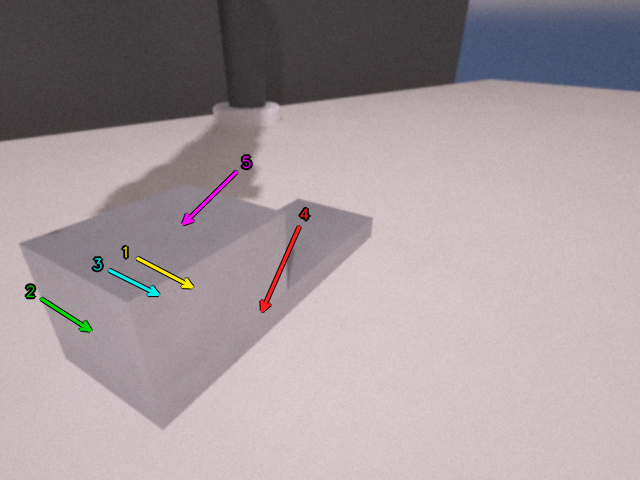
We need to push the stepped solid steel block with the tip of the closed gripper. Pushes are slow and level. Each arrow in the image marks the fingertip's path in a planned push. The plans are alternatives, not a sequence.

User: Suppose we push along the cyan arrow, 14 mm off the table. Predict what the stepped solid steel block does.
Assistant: It slides, and turns counterclockwise by about 15° (seen from above).

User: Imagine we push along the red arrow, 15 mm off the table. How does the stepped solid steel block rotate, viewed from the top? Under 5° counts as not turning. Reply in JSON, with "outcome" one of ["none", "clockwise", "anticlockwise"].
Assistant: {"outcome": "clockwise"}
